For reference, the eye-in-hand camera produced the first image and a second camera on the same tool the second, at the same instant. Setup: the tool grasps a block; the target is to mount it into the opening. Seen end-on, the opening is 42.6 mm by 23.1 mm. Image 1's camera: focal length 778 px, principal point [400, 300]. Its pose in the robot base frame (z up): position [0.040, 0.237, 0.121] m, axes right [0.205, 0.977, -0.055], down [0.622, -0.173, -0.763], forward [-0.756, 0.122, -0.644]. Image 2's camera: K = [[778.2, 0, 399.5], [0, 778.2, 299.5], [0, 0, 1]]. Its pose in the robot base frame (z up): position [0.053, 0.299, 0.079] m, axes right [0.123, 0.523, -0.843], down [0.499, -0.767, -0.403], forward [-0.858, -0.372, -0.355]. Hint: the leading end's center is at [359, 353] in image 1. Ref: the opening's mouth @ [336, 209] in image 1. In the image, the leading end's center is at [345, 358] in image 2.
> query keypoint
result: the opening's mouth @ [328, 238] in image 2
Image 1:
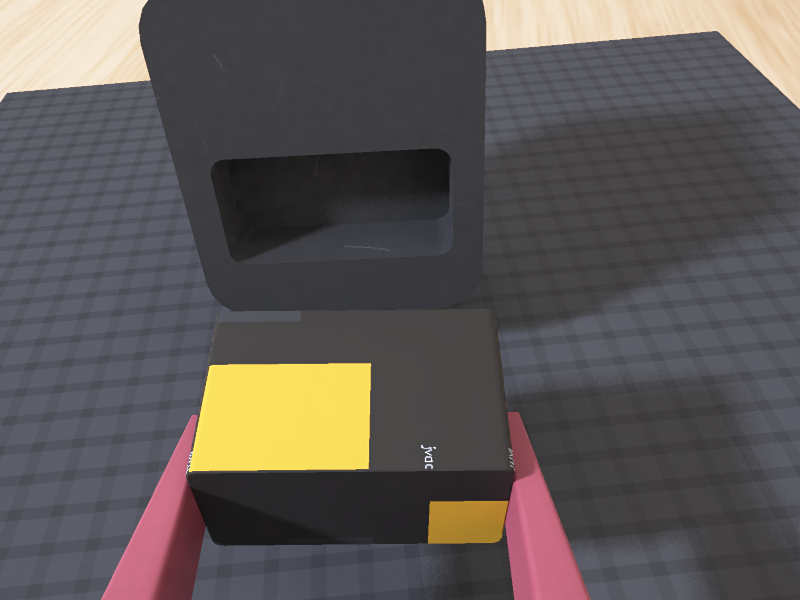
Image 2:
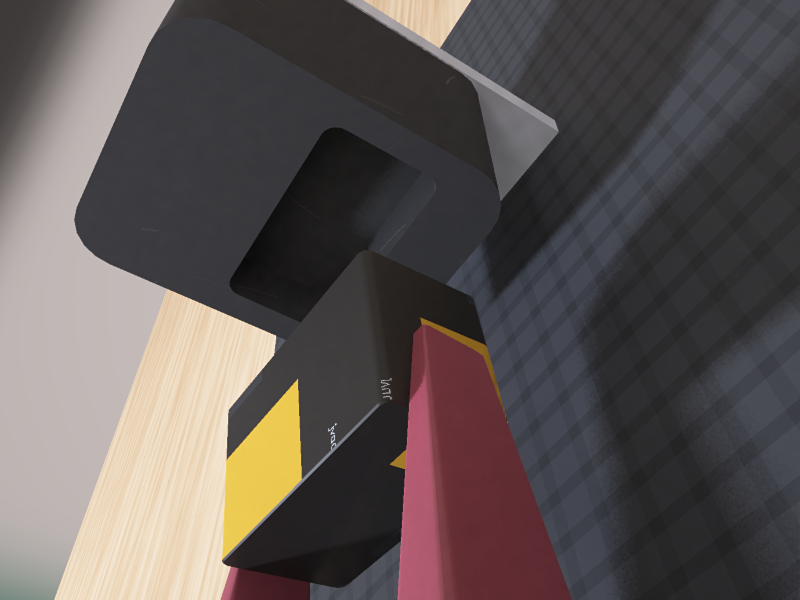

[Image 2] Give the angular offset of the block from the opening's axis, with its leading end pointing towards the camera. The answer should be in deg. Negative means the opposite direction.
4

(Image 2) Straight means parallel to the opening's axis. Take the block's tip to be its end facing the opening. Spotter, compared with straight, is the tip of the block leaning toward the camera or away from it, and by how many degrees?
Toward the camera, 4°

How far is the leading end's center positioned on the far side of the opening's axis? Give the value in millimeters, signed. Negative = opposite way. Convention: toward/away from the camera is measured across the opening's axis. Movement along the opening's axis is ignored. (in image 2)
-3.6

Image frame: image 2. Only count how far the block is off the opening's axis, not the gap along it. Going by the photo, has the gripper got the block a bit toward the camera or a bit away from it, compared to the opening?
A bit toward the camera, 3.6 mm.

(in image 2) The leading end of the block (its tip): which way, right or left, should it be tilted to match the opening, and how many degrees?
Right, 7°

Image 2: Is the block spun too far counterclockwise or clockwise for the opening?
Clockwise

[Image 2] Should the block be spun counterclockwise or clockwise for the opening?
Counterclockwise
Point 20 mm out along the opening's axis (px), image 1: [329, 277]
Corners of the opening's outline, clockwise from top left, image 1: [206, 160], [451, 147], [453, 254], [232, 265]
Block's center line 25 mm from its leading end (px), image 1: [354, 506]
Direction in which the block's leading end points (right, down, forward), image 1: [-0.01, -0.74, 0.67]
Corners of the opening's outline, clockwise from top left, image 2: [329, 120], [442, 183], [326, 333], [224, 288]
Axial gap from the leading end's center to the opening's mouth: 35.6 mm
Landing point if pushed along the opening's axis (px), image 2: [352, 224]
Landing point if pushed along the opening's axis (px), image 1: [365, 218]

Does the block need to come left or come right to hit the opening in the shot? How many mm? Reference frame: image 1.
Left, 5.4 mm

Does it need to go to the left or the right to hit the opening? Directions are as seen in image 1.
left
